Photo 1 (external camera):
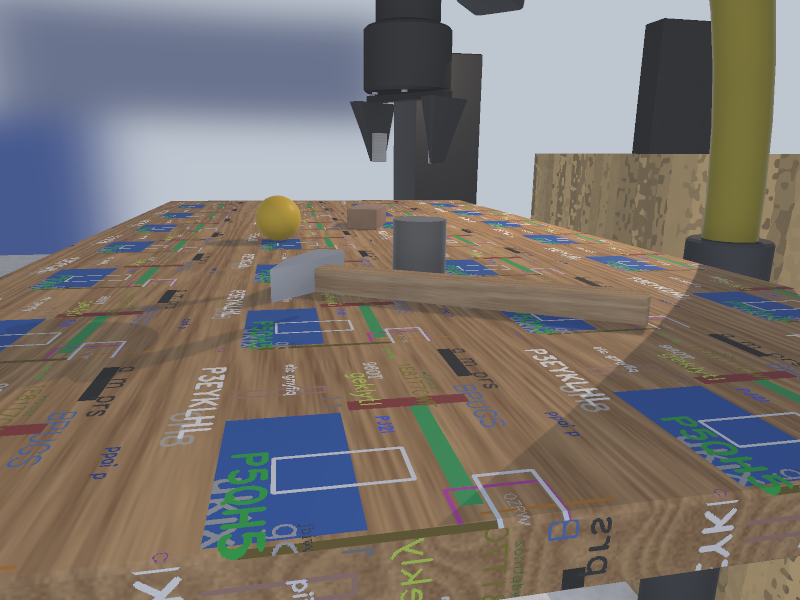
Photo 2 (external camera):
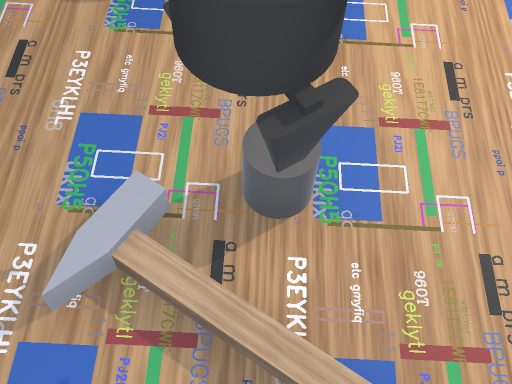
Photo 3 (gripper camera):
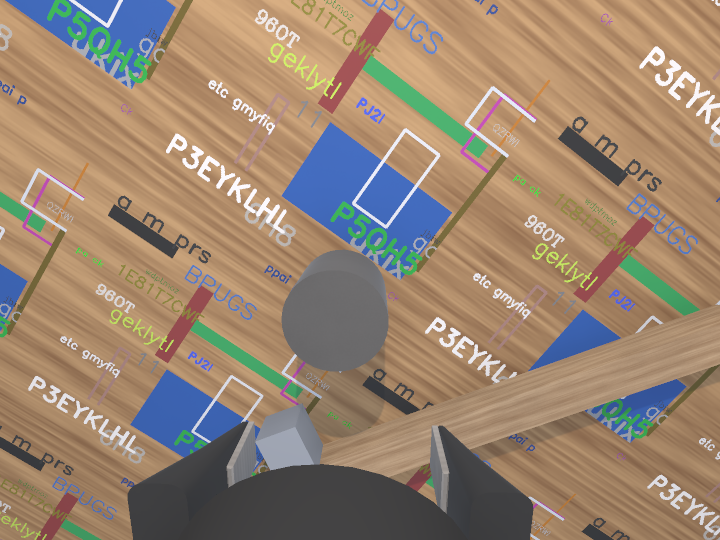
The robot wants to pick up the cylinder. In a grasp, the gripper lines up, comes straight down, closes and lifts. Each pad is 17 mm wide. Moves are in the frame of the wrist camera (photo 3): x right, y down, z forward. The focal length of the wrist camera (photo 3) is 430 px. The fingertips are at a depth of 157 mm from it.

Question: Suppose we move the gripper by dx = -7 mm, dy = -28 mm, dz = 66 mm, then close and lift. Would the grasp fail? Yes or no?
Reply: No

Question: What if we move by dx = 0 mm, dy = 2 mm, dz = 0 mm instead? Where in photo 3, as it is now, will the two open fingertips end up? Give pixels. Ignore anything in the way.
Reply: (255, 447) and (430, 451)

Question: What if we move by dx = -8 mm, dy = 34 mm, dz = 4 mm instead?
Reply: (238, 526) and (407, 531)
